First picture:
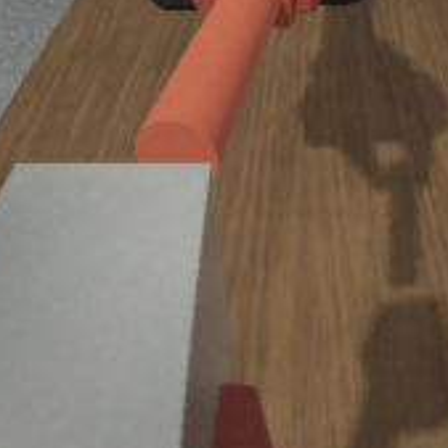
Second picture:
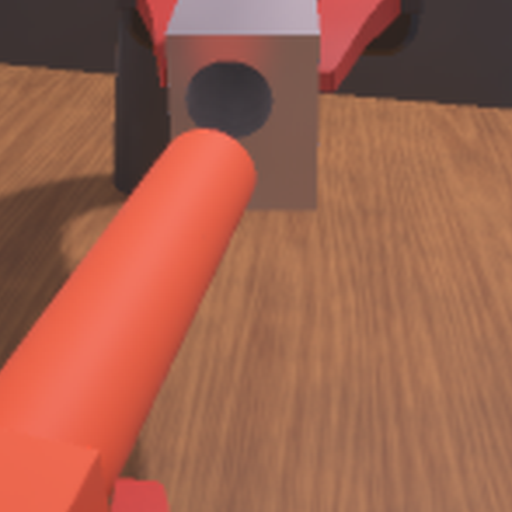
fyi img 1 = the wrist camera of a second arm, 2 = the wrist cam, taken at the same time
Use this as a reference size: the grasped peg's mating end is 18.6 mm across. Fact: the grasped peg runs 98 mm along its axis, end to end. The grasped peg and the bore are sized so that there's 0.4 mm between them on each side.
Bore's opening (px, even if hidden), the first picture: [142, 236]
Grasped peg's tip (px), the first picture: [176, 156]
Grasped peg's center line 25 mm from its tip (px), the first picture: [205, 92]
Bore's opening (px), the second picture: [228, 100]
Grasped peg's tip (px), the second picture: [208, 174]
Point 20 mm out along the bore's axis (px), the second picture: [222, 144]
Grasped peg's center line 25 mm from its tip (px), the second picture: [168, 239]
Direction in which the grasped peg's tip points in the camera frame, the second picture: [0.17, -0.32, 0.93]
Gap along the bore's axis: 28.2 mm
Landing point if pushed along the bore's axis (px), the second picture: [218, 108]
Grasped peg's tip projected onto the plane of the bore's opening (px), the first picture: [157, 244]

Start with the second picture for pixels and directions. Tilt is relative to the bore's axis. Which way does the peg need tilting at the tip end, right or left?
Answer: Left

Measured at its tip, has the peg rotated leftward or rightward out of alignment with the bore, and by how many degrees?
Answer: Rightward, 11°

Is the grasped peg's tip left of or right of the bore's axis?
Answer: Left

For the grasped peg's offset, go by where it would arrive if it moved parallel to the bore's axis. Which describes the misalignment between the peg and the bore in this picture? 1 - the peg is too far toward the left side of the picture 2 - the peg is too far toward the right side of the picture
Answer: 1

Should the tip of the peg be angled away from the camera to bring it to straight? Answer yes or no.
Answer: no

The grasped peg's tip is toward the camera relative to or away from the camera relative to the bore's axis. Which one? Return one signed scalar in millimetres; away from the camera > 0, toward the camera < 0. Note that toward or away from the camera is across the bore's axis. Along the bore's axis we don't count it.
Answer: 2.3

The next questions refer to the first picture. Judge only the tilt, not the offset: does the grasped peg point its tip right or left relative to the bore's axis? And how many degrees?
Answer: 8° left

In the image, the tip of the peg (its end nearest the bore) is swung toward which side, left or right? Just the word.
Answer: left
